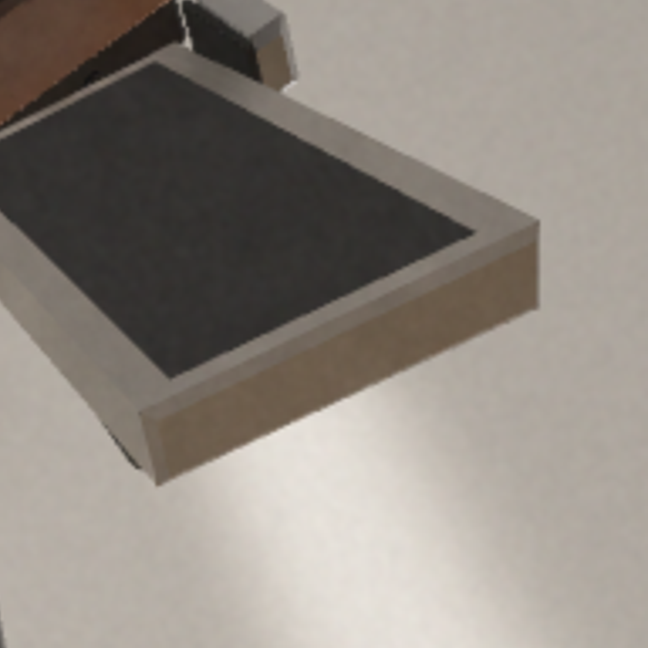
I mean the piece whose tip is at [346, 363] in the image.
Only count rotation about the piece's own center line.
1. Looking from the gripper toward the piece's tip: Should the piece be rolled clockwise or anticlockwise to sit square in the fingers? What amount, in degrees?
9.1° clockwise
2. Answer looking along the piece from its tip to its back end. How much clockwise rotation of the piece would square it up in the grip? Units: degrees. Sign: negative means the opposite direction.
-9.1
